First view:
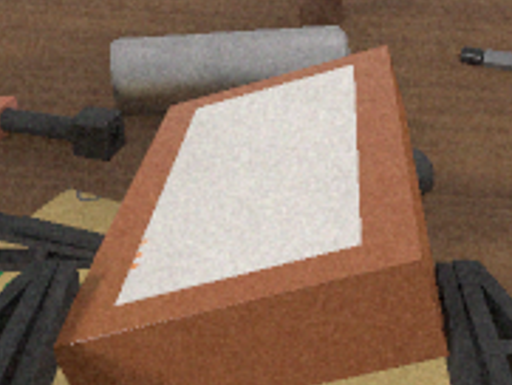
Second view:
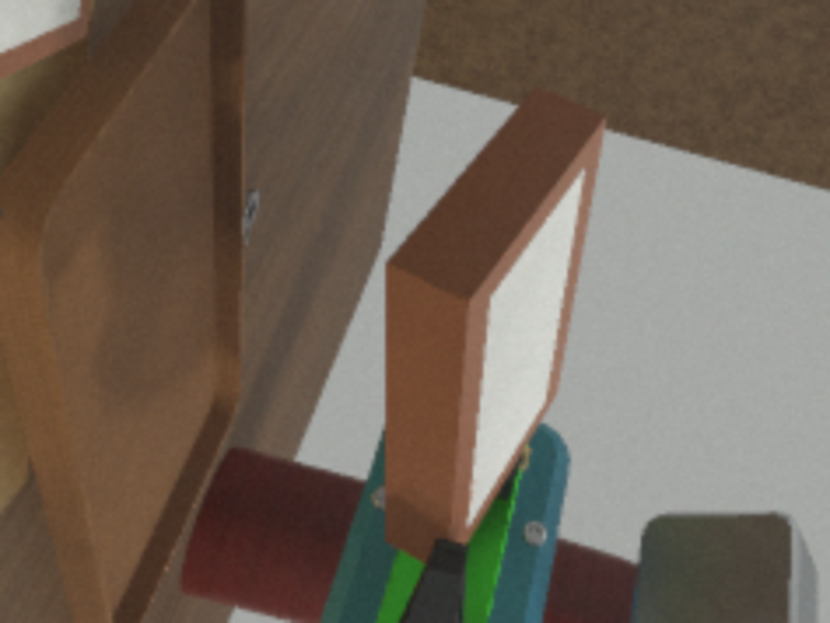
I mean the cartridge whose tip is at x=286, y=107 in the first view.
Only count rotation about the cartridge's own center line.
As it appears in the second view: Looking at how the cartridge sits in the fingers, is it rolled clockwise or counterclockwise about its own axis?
Clockwise
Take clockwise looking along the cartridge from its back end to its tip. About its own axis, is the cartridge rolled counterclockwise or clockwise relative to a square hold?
Counterclockwise
